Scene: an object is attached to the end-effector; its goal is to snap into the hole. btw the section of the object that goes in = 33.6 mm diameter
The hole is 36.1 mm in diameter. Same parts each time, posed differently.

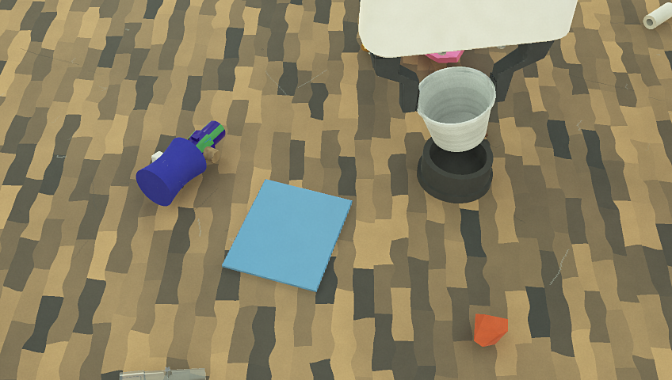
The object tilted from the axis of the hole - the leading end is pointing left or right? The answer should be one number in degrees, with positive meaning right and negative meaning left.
12
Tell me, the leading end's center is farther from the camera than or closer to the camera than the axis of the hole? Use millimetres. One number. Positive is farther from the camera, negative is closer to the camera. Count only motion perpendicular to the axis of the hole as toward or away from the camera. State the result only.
5.4
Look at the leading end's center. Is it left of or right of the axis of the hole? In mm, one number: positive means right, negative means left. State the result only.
-2.2
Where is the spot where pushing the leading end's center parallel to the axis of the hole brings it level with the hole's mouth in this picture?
(455, 147)
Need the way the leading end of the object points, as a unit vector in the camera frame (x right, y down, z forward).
[0.19, 0.63, 0.76]

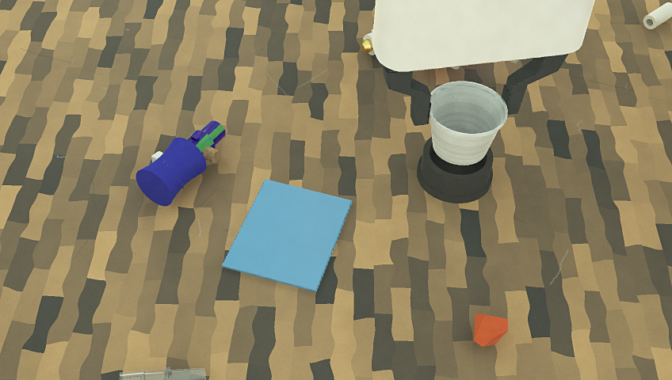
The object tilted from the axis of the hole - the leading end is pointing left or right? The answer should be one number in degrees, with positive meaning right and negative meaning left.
0
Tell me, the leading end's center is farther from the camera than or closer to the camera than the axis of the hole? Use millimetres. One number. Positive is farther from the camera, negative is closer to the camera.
0.0
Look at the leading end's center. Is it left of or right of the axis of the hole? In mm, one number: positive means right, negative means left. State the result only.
0.0
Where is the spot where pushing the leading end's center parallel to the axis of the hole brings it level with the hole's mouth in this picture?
(458, 154)
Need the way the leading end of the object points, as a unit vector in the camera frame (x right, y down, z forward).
[-0.04, 0.69, 0.72]

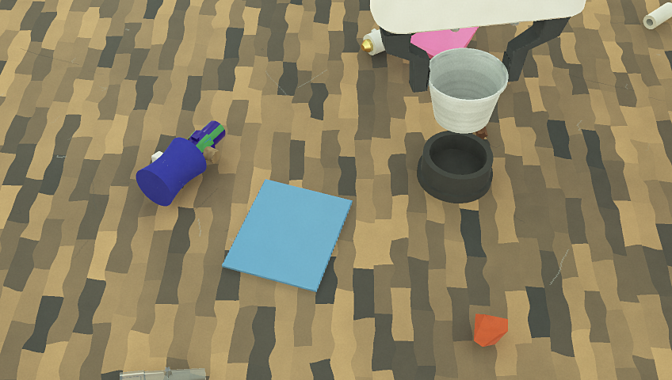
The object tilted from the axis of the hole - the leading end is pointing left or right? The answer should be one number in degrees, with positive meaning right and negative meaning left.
3
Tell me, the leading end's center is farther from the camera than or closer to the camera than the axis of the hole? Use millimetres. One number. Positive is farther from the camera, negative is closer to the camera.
6.0
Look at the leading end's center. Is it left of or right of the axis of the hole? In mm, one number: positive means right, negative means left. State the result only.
-2.4
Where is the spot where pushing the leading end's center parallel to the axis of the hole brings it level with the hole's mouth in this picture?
(455, 147)
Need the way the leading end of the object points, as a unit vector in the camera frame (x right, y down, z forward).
[0.01, 0.69, 0.73]

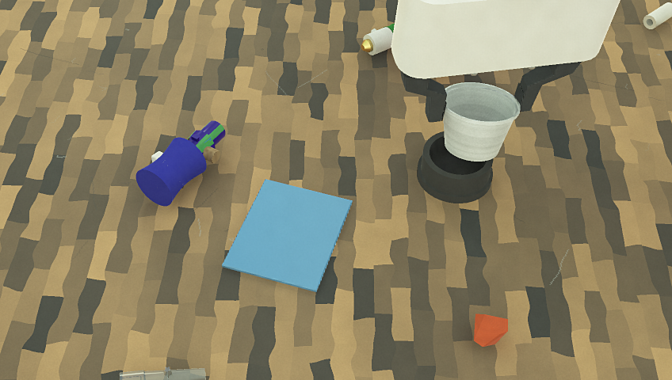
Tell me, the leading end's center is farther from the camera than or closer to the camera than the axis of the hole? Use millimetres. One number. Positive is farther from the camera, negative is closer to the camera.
2.8
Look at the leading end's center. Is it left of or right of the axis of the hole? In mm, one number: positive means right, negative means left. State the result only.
7.2
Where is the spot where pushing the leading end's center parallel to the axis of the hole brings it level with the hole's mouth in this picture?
(470, 153)
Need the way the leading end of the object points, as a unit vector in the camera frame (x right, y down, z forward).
[-0.08, 0.82, 0.57]

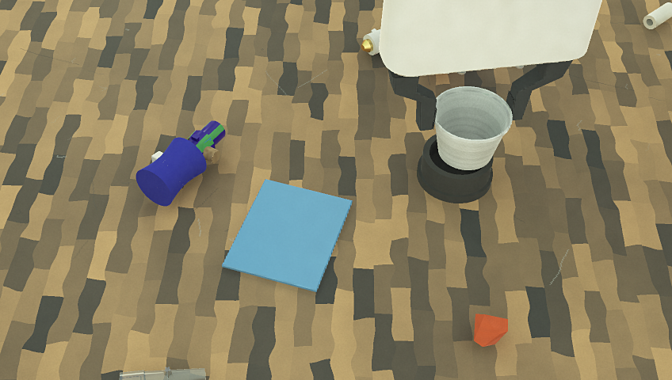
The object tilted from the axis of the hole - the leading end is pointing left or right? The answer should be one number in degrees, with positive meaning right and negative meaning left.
1
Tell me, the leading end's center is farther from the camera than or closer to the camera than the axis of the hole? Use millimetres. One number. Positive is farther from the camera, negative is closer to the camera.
1.2
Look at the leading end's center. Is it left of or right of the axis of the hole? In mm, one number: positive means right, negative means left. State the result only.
3.7
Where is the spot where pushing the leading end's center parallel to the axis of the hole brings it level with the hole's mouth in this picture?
(464, 154)
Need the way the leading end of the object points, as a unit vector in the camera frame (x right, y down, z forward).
[-0.02, 0.68, 0.73]

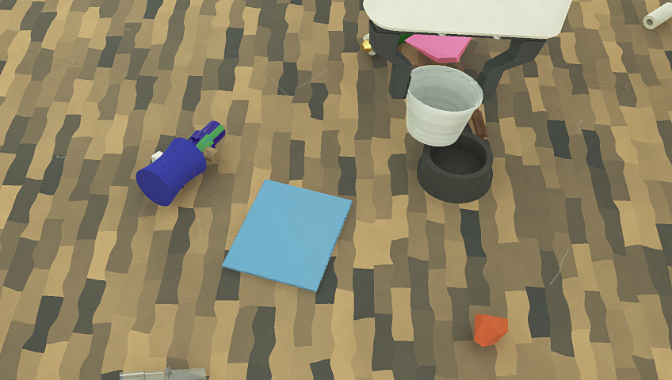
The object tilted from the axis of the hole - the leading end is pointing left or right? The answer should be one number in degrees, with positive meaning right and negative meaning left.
-5
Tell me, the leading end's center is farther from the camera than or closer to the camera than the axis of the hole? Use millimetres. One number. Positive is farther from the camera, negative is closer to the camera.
10.5
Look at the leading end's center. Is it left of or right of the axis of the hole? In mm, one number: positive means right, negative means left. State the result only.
-18.2
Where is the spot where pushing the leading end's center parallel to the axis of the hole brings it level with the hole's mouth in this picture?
(431, 138)
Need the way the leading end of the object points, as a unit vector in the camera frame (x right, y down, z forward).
[-0.14, 0.74, 0.66]

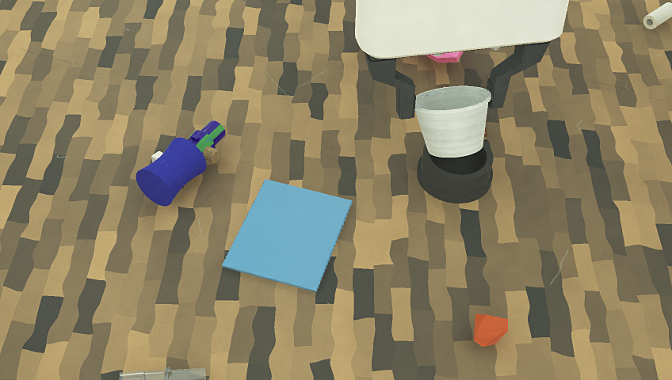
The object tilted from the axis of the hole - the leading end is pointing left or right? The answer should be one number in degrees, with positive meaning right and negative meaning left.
15
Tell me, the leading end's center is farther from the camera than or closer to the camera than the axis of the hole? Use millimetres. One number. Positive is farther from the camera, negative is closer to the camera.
-5.2
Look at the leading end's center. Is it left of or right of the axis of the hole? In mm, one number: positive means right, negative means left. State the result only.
-2.5
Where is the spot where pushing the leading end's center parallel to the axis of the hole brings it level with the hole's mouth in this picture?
(453, 159)
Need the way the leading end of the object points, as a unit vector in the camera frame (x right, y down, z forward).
[0.14, 0.92, 0.37]
